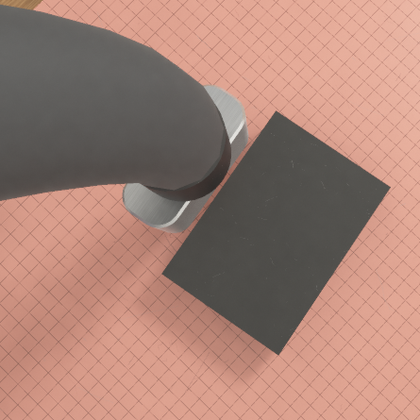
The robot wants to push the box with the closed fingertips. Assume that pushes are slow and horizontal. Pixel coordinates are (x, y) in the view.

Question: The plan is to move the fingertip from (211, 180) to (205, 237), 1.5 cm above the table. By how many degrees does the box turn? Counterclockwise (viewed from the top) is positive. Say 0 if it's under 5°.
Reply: 13

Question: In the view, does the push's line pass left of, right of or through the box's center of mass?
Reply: Left of it

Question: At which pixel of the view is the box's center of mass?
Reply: (276, 231)
